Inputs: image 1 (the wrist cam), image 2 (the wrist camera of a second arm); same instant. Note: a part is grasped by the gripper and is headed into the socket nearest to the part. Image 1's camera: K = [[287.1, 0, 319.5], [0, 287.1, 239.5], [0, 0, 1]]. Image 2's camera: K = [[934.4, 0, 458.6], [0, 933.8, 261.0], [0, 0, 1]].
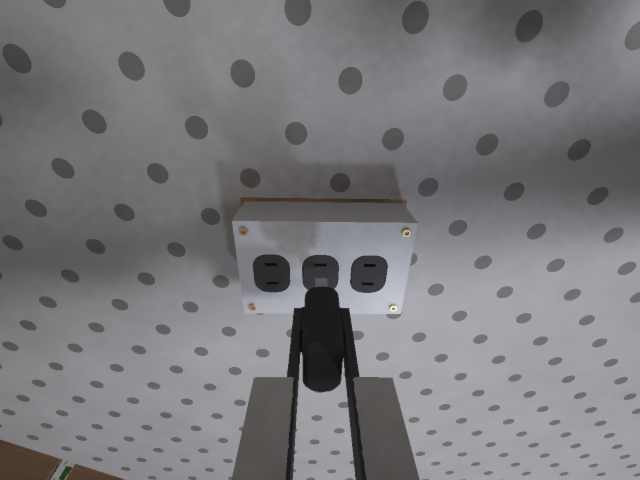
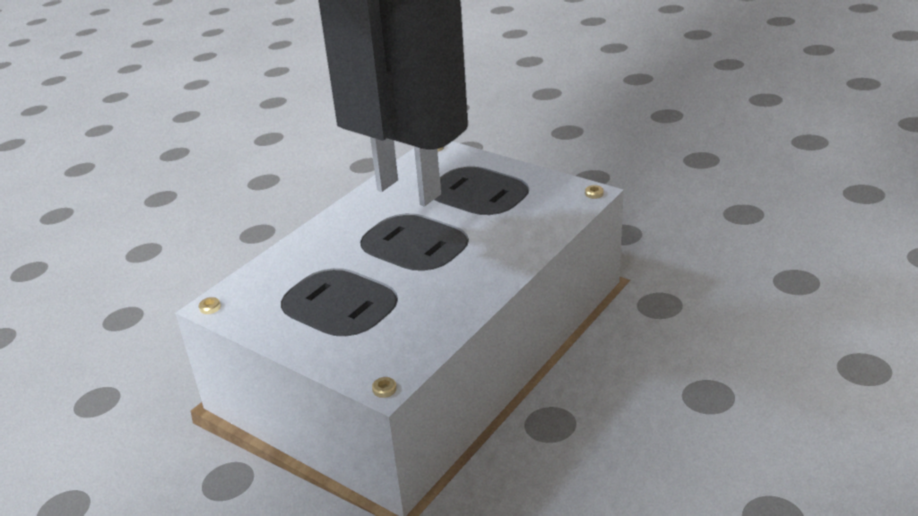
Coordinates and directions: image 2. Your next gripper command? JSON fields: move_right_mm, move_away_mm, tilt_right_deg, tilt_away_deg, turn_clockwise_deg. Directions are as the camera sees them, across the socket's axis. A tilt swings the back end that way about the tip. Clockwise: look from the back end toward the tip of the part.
{"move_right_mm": 0.0, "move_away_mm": 0.0, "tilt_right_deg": 0, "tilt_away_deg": 0, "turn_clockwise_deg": 0}
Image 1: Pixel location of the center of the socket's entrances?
(320, 274)
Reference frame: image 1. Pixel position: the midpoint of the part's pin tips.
(320, 288)
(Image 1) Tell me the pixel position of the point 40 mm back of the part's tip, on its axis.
(322, 349)
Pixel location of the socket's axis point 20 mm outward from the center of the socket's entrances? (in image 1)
(320, 296)
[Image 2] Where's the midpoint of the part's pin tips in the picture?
(409, 193)
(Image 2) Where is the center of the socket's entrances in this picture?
(414, 240)
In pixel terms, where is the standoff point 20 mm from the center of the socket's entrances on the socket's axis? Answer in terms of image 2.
(406, 168)
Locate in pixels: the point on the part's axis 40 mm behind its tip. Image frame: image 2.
(391, 30)
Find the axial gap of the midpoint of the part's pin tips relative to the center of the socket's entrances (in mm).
13.4 mm
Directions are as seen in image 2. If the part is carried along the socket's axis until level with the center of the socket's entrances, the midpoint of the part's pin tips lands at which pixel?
(414, 240)
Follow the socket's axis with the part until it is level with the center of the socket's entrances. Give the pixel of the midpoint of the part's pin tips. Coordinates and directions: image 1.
(320, 274)
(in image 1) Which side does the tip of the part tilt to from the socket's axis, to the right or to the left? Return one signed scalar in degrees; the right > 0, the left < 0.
0.0
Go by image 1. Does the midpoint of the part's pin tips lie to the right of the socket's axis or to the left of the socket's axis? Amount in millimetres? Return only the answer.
0.0 mm
